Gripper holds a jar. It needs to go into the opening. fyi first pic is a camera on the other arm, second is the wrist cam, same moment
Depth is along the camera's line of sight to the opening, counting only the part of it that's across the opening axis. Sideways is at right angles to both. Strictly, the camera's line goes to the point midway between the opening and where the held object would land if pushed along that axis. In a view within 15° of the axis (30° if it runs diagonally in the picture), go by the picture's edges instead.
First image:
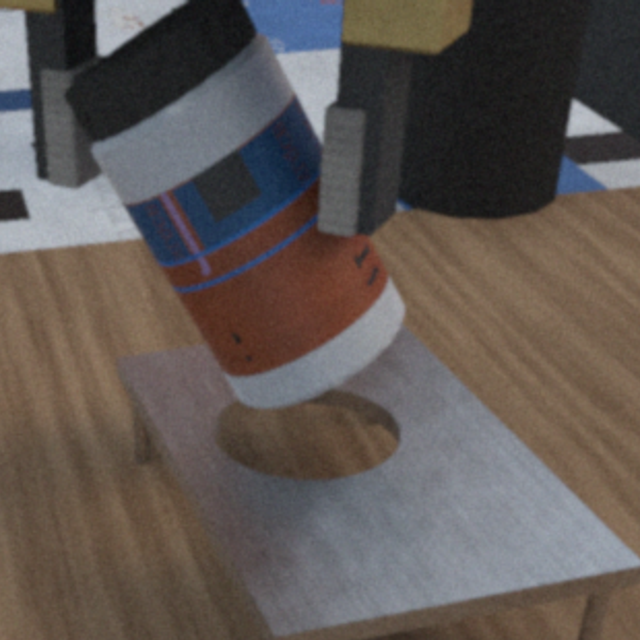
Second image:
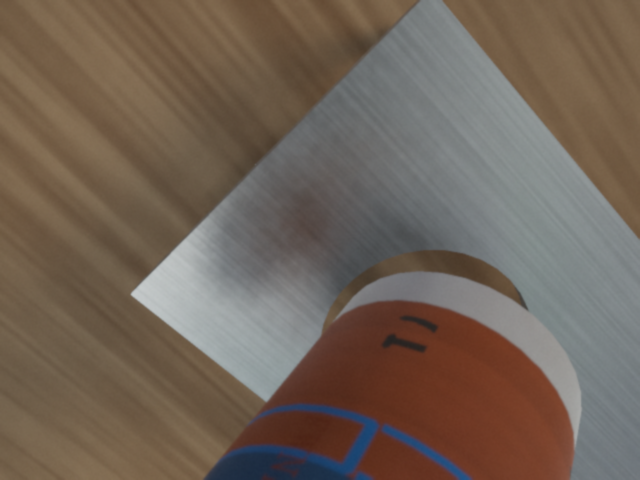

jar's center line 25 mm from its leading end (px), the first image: (277, 275)
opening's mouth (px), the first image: (306, 430)
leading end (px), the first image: (323, 357)
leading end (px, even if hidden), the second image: (449, 371)
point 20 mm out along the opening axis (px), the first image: (310, 361)
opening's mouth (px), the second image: (425, 347)
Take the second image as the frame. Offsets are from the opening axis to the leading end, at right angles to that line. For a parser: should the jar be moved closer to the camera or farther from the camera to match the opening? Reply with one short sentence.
It should be moved farther from the camera.
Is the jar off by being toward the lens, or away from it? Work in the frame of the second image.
Toward the lens, 5.7 mm.
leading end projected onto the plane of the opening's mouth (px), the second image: (430, 323)
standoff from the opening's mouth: 18.4 mm
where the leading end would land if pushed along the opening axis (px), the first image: (318, 420)
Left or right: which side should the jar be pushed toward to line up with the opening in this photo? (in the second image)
left
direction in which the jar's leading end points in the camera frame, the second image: [0.48, -0.45, 0.75]
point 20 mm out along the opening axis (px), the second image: (444, 403)
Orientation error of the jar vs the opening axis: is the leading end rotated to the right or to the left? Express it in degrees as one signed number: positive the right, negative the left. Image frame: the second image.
30.6
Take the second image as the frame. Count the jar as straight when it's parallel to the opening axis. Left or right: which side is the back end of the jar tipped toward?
Left
